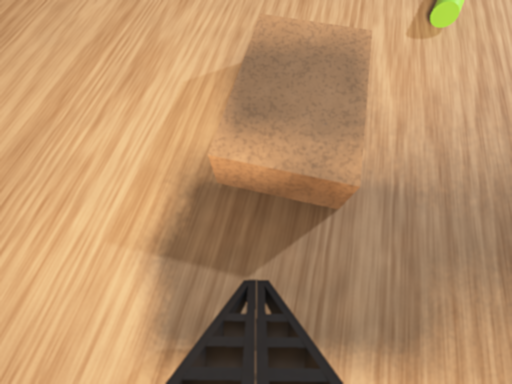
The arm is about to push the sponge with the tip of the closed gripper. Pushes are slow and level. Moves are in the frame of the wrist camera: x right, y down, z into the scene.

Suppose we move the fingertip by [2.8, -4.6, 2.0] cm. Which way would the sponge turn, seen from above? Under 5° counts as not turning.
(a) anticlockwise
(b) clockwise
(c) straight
a

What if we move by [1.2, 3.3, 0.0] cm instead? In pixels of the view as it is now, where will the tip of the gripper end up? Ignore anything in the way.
[288, 376]
